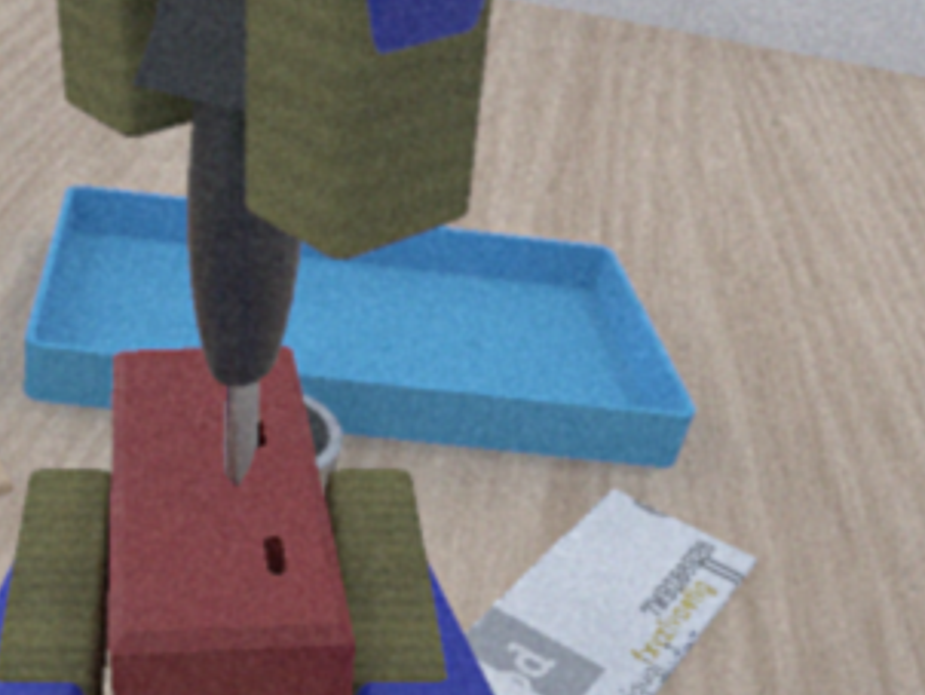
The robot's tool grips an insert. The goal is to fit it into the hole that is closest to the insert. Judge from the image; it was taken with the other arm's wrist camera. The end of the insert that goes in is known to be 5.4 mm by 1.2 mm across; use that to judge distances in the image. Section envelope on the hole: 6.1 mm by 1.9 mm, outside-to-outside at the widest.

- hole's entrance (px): (275, 555)
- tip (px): (241, 474)
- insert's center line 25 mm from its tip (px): (245, 257)
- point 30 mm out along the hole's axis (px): (282, 276)
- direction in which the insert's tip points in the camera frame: [0.00, 0.67, 0.74]
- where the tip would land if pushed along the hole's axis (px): (240, 572)
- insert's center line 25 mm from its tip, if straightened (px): (243, 218)
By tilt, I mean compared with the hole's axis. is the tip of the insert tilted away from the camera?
yes
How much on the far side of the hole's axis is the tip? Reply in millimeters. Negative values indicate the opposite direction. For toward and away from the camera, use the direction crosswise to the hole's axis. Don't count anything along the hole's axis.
-2.7
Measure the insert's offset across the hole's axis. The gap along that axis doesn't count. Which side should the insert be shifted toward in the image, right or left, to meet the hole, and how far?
Right, 3.3 mm
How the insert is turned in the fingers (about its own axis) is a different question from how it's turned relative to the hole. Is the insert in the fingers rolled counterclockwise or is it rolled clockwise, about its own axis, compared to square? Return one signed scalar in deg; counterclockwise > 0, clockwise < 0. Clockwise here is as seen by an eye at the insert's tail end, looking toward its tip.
30
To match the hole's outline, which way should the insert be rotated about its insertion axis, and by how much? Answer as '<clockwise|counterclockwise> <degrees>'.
counterclockwise 27
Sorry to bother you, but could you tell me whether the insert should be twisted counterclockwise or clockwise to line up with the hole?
Counterclockwise
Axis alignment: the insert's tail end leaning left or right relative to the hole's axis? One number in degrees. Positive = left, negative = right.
-1
